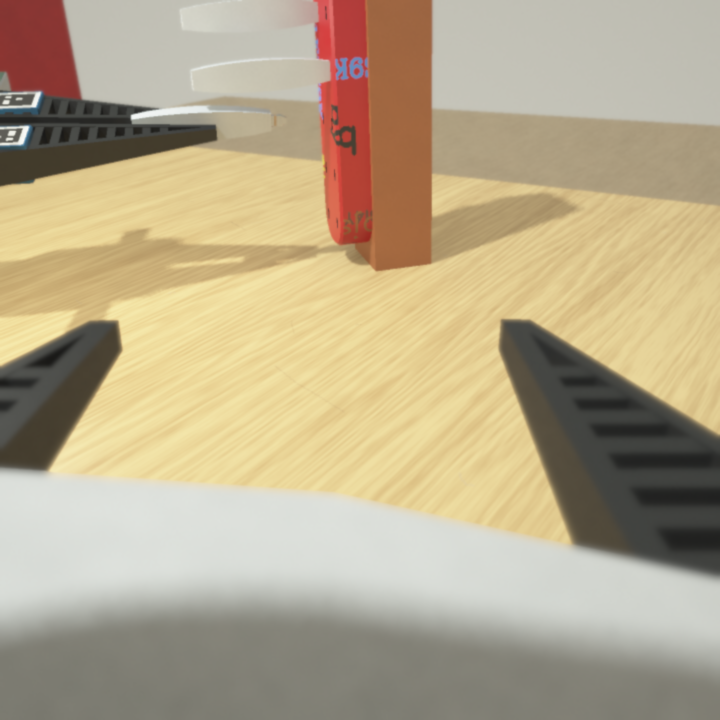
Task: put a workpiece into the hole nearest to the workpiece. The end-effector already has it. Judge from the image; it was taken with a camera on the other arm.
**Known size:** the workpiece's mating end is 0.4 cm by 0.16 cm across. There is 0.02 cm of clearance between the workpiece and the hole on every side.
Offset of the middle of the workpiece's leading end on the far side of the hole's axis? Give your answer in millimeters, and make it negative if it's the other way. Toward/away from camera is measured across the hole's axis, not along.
+1

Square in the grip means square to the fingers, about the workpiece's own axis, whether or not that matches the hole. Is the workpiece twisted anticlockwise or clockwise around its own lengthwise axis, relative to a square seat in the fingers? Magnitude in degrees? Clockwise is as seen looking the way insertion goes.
Unclear from this view: somewhere between 11° clockwise and 30° anticlockwise. I'd look again from closer, or from another side.

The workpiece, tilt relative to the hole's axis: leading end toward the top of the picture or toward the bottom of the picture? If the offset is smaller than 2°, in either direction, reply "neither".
down

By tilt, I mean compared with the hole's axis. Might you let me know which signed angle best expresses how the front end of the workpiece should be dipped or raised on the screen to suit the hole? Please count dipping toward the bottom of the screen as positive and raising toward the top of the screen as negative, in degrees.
-3°

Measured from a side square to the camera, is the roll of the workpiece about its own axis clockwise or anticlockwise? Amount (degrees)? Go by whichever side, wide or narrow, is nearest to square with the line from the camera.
Unclear from this view: somewhere between 58° clockwise and 16° clockwise. I'd look again from closer, or from another side.

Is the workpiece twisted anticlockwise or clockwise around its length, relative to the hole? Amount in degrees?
Can't tell exactly from this view: probably between 30° clockwise and 11° anticlockwise. A closer look or another angle would help.

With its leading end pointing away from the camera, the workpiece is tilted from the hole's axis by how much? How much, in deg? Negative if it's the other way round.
-3

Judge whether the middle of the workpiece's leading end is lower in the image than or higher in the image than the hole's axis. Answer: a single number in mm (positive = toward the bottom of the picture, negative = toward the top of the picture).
-3

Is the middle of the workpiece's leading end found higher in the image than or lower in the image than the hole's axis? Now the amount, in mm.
3 mm higher

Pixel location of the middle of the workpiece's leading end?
[286, 119]

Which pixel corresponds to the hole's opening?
[332, 124]

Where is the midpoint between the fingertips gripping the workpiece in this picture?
[215, 127]

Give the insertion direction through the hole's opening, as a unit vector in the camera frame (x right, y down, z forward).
[0.97, -0.15, 0.21]

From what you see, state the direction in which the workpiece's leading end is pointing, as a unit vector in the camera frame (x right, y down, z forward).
[0.98, -0.10, 0.18]

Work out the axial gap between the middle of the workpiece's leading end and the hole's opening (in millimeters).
17

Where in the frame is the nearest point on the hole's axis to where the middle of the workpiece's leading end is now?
[287, 128]

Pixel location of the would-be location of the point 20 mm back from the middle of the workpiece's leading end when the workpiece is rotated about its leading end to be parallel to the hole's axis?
[231, 124]

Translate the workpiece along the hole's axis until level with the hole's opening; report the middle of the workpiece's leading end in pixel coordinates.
[330, 115]
